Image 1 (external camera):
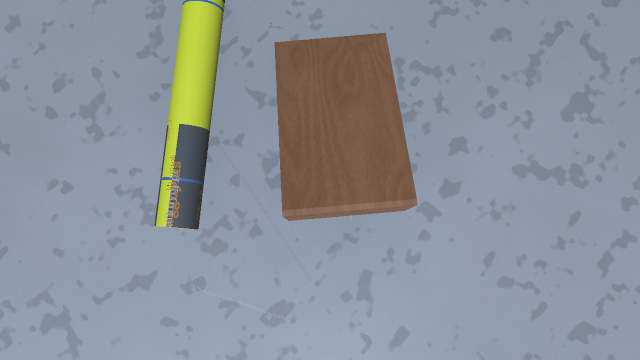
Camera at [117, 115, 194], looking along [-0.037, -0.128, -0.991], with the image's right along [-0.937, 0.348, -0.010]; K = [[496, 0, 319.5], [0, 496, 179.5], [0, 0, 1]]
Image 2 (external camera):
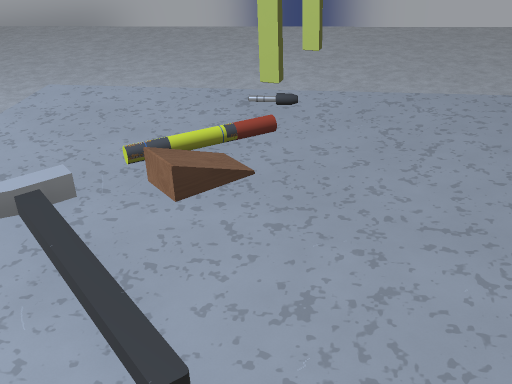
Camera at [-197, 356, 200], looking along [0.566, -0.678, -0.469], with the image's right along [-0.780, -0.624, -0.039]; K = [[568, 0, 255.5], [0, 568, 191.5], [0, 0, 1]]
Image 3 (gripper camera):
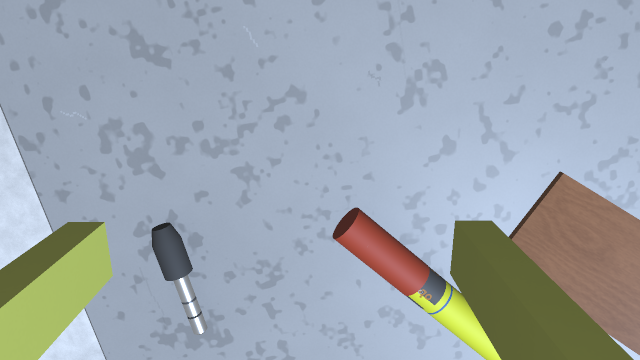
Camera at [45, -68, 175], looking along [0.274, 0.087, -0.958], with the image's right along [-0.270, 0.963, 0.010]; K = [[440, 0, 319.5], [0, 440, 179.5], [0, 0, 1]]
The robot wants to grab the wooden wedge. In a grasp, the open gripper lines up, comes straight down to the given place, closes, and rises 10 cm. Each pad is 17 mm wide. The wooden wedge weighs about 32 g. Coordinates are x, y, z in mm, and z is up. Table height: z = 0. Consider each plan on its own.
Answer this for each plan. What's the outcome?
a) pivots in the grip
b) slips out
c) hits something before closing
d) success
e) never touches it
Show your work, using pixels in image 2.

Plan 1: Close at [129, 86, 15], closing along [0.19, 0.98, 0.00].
Open fingertips: [101, 175] and [208, 139]
Their height above the table: 15 mm
Way in: clear.
The fingers overlap it by 14 mm from their tips.
They meet a corner or a slope.
That's too steep for friction to hold.
Answer: b

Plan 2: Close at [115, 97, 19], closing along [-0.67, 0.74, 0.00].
Open fingertips: [164, 136] and [152, 191]
Their height above the table: 19 mm
Way in: clear.
The fingers overlap it by 10 mm from their tips.
They meet a corner or a slope.
That's too steep for friction to hold.
Answer: b
